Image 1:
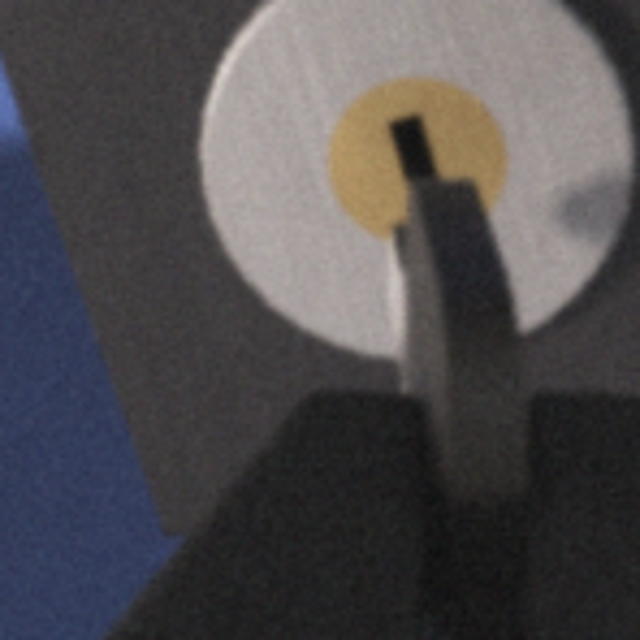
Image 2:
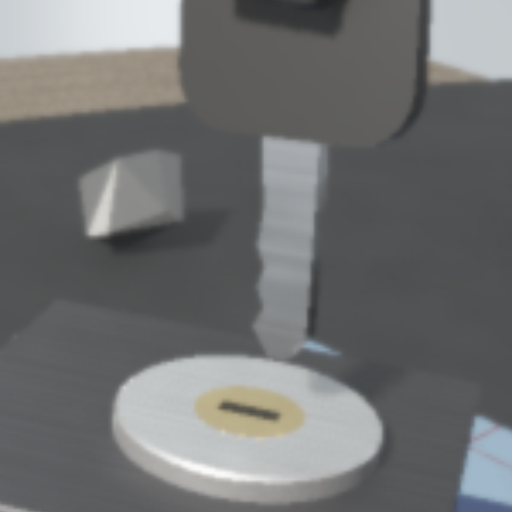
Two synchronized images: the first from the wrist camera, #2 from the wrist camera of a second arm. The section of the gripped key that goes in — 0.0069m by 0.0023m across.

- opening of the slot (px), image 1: [417, 162]
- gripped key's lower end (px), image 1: [405, 254]
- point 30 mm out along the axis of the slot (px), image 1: [401, 364]
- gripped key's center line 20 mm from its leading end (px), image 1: [429, 367]
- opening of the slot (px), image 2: [249, 411]
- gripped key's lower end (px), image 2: [280, 355]
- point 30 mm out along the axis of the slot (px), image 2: [278, 156]
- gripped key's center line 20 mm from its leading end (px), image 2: [293, 174]
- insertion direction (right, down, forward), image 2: [-0.02, 0.89, 0.45]
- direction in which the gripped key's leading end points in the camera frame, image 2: [-0.01, 0.95, 0.31]
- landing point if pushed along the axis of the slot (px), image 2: [272, 422]
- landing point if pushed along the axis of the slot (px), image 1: [409, 206]

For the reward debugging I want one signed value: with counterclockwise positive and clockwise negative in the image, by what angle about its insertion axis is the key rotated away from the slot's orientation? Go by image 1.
-16°

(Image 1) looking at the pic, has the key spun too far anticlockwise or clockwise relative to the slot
clockwise

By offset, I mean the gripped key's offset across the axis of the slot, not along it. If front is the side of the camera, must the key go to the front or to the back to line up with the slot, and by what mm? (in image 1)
To the front, 3 mm.

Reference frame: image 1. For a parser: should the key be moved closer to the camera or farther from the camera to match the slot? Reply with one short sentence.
It should be moved closer to the camera.

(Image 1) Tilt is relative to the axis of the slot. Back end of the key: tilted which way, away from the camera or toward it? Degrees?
Toward the camera, 6°

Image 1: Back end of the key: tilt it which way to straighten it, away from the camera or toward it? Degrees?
Away from the camera, 6°

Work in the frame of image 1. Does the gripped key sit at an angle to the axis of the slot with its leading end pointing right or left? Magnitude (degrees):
5° left

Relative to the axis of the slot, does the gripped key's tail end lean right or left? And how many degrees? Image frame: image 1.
5° right

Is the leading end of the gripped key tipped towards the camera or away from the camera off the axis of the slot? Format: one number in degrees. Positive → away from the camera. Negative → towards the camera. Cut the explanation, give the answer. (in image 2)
-8
